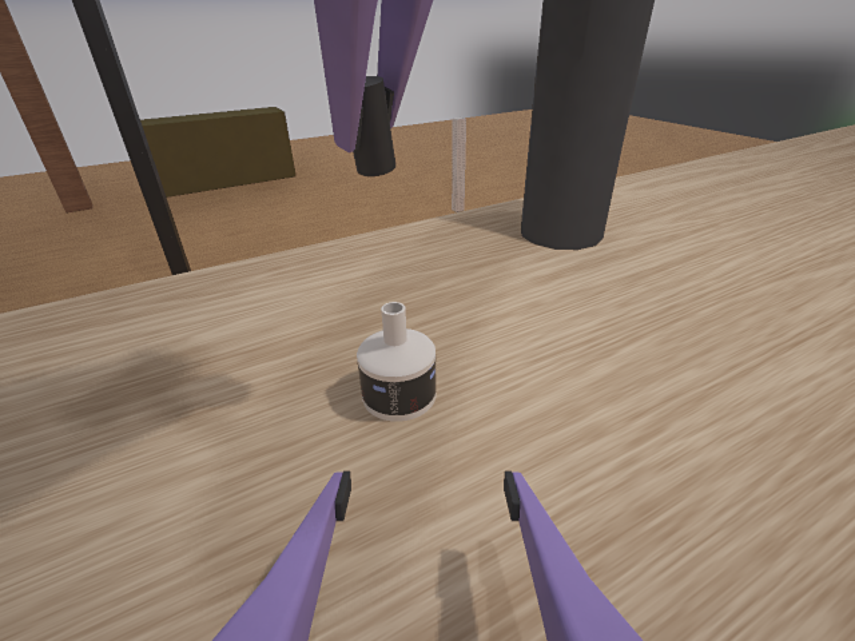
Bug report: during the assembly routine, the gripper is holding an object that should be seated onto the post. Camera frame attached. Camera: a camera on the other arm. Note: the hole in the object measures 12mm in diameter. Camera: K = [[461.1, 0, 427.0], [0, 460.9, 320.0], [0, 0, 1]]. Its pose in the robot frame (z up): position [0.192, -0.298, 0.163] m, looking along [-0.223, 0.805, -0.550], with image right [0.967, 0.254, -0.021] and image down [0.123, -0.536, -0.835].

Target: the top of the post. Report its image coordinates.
(393, 307)
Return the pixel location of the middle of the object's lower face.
(376, 168)
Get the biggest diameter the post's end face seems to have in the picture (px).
24
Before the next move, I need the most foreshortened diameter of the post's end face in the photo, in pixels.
13
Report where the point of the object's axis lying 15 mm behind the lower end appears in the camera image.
(369, 127)
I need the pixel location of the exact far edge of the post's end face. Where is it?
(392, 301)
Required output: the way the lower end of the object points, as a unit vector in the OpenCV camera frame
[0.10, 0.76, 0.65]
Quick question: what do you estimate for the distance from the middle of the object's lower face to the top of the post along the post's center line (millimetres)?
63.5
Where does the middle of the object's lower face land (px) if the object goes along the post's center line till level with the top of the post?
(388, 312)
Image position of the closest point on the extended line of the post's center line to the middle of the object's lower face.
(382, 166)
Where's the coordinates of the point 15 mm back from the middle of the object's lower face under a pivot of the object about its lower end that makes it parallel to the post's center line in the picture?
(373, 126)
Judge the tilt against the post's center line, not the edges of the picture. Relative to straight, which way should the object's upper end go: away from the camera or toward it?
Its upper end should go away from the camera.
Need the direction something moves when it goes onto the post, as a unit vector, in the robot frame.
[0.00, 0.00, -1.00]
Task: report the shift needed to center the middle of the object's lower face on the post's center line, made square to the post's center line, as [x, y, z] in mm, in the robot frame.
[1.1, 3.8, 0.0]
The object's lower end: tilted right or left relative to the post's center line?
right
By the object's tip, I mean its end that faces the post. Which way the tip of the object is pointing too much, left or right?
It points too much to the right.
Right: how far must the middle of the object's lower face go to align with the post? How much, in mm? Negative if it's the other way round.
+2.4
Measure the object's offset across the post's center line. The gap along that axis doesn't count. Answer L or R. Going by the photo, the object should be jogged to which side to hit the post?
R
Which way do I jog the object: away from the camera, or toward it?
away
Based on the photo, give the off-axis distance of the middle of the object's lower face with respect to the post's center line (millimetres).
4.0
